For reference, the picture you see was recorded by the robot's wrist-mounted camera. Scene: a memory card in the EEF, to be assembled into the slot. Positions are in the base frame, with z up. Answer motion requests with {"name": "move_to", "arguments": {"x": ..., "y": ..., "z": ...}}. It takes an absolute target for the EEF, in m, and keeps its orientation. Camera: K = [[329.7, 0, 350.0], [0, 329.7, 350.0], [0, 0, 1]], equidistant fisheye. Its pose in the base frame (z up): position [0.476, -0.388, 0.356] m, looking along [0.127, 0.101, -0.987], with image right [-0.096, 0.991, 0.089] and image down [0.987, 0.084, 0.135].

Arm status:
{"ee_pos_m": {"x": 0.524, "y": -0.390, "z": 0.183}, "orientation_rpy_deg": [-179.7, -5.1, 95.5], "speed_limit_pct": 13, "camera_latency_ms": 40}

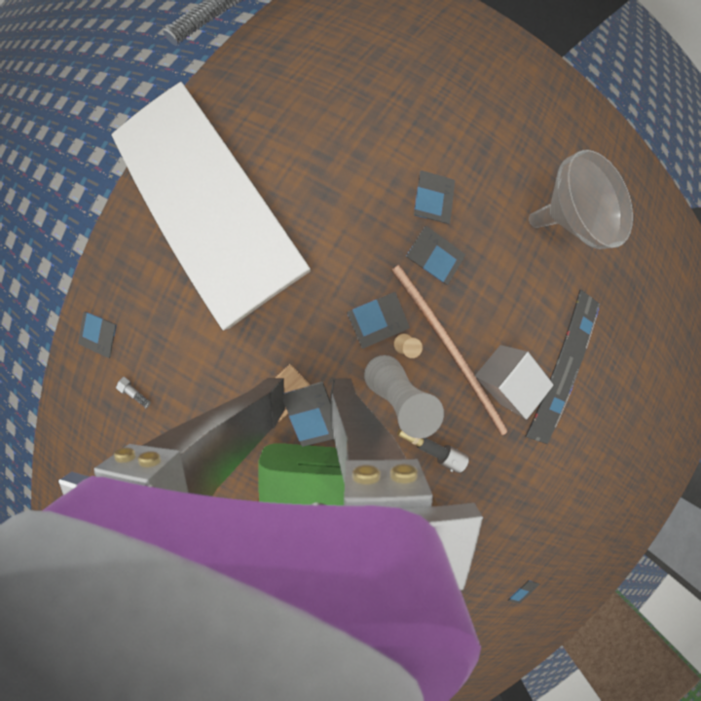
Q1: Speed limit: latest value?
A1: 13%
